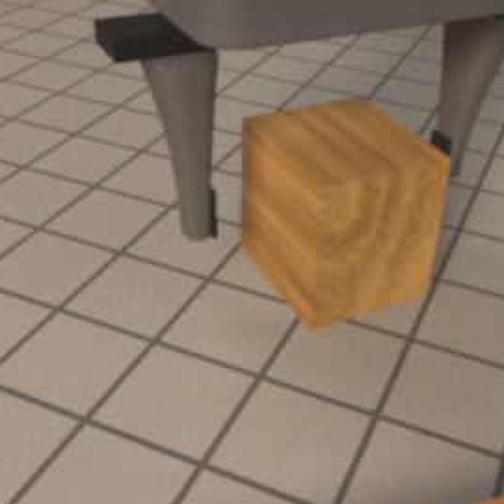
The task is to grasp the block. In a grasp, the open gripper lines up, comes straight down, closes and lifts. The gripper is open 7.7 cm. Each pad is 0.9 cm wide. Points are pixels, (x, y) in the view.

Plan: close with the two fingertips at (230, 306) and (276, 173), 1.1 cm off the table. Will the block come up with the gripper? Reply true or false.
false
